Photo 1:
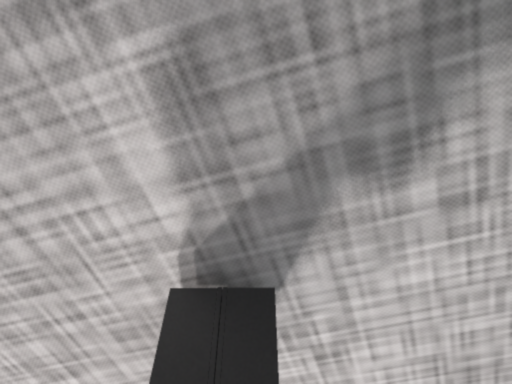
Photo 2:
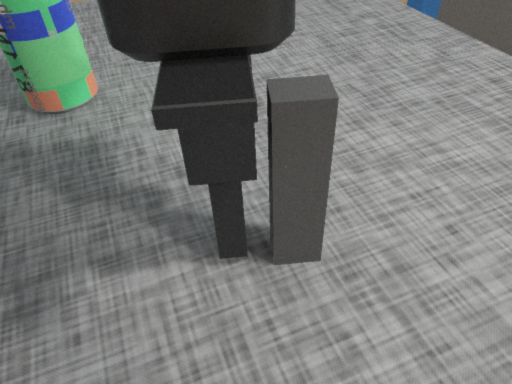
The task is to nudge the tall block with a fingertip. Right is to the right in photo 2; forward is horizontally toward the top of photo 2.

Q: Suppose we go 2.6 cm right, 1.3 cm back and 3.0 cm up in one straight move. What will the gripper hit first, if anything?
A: The tall block
